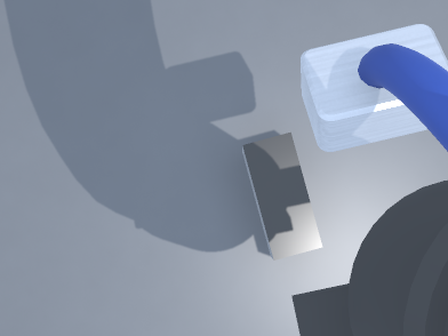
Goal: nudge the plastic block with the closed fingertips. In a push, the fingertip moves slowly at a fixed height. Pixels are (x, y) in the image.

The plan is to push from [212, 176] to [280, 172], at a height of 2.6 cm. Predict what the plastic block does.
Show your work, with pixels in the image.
In the image, it goes mostly right.
The center of mass is at [280, 196].
The push's line passes above the center of mass.
Pushing right, above the center of mass, turns it clockwise.
Answer: It slides, and turns clockwise by about 30° (seen from above).
